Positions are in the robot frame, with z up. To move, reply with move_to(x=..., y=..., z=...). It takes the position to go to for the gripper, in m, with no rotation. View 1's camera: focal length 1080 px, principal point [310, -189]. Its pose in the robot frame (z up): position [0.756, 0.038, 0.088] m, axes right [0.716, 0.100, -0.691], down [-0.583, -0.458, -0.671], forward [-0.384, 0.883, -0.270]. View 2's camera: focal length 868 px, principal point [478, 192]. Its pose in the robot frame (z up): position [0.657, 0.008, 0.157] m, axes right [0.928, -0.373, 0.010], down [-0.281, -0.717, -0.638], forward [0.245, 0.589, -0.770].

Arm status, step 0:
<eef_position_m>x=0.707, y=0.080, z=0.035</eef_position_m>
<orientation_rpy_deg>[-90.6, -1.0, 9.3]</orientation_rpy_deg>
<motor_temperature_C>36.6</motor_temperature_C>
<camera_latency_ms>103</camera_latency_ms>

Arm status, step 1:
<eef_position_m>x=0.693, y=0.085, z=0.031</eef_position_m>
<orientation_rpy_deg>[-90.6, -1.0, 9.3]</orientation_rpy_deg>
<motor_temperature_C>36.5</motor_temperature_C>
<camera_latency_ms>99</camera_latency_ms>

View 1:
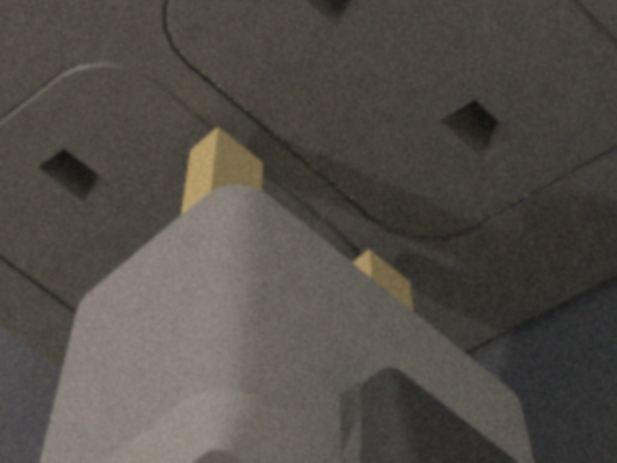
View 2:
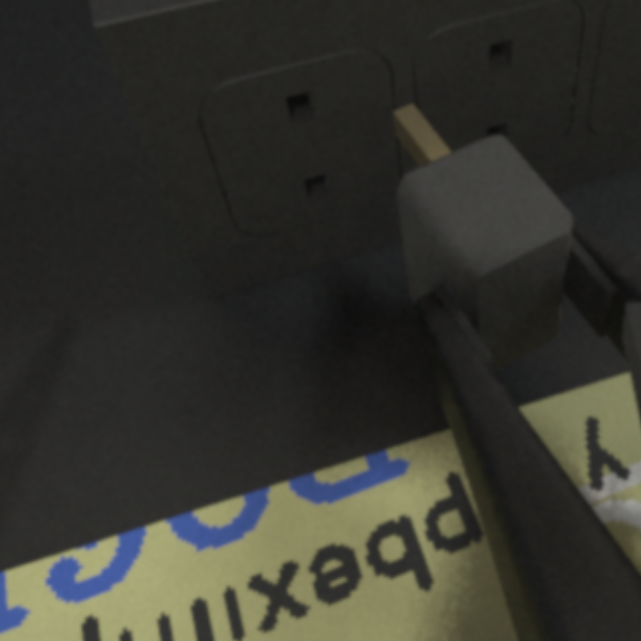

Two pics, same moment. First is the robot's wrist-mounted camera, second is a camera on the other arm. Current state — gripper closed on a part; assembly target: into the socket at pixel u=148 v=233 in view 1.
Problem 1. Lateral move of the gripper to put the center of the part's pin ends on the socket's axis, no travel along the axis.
move_to(x=0.675, y=0.085, z=0.038)

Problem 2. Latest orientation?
[-90.6, -1.0, 9.3]

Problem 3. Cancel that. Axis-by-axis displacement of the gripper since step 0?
x=-0.014, y=0.005, z=-0.004

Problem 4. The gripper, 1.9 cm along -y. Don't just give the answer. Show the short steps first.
Now at x=0.693, y=0.085, z=0.031
Move by x=0.000, y=-0.019, z=0.000
x: 0.693 + 0.000 = 0.693
y: 0.085 - 0.019 = 0.066
z: 0.031 + 0.000 = 0.031
Answer: move_to(x=0.693, y=0.066, z=0.031)
